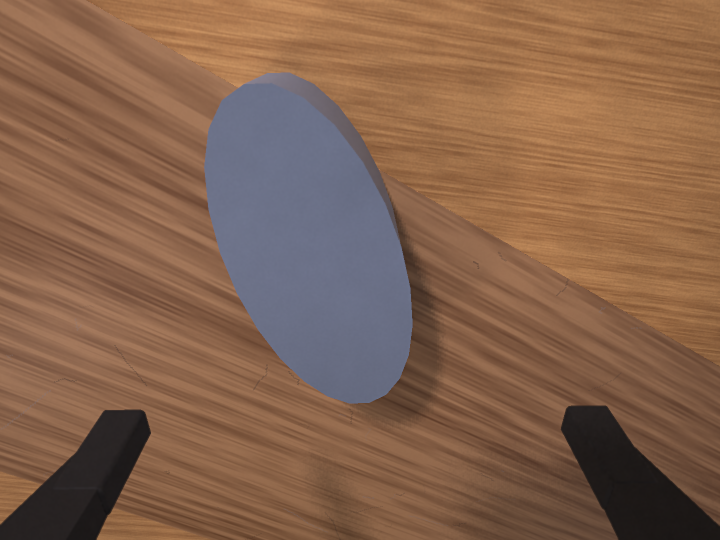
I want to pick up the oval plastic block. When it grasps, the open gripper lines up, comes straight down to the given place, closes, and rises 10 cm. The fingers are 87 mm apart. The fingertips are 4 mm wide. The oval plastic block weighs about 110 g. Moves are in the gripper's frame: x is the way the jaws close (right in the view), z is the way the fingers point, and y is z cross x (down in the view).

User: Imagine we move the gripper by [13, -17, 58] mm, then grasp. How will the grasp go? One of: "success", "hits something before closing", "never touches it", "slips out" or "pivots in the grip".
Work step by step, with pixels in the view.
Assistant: Open fingertips: [254, 237] and [540, 235]
Their height above the table: 18 mm
Way in: a finger hits the oval plastic block at [226, 267].
Answer: hits something before closing
